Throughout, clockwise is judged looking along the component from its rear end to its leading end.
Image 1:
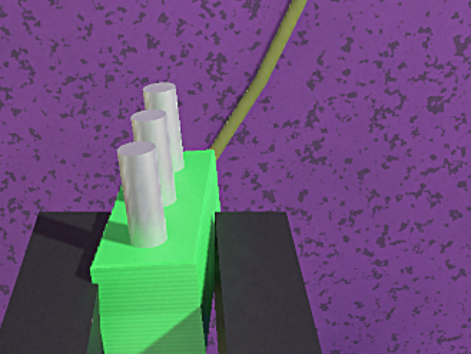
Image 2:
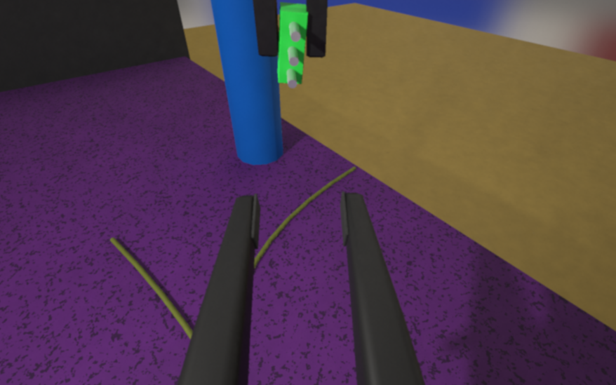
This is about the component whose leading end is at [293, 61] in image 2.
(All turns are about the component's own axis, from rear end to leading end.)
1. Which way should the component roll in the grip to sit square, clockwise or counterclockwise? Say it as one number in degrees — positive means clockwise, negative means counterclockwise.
+5
